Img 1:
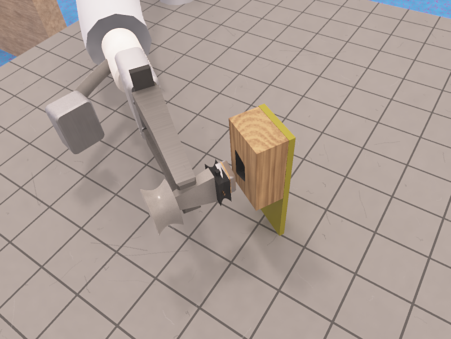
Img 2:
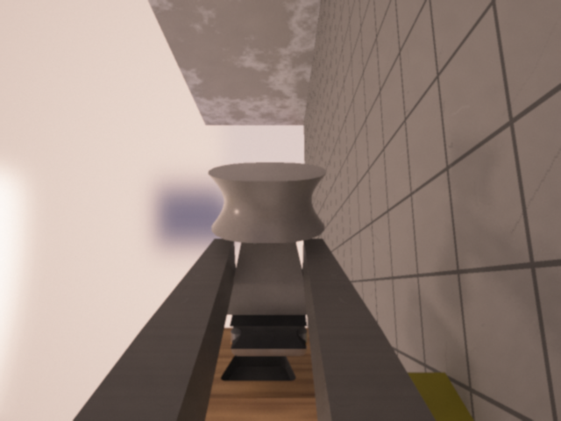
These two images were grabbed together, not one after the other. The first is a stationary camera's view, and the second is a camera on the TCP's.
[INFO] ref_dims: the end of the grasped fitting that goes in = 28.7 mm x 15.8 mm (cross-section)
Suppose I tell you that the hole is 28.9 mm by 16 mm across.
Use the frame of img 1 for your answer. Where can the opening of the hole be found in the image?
[240, 167]
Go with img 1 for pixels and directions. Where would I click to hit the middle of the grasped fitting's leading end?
[231, 177]
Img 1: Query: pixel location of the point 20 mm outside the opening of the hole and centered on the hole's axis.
[217, 177]
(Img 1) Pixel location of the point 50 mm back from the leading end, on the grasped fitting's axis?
[173, 202]
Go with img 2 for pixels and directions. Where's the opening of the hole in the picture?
[259, 366]
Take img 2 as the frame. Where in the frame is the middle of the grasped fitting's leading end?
[269, 343]
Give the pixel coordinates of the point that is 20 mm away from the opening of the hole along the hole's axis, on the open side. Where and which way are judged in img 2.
[258, 322]
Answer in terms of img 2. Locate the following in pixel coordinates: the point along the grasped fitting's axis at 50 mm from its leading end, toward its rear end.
[268, 224]
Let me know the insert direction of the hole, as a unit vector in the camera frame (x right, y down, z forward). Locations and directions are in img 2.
[0.00, 0.96, 0.29]
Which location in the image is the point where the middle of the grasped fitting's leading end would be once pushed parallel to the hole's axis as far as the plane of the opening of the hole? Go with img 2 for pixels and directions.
[270, 362]
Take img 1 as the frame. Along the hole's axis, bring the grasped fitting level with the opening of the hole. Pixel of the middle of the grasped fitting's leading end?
[241, 172]
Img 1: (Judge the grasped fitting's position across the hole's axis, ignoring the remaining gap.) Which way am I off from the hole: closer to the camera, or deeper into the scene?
Deeper into the scene.
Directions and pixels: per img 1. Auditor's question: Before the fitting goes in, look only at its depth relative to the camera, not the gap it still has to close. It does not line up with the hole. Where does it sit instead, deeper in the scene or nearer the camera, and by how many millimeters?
Deeper in the scene, 2.2 mm
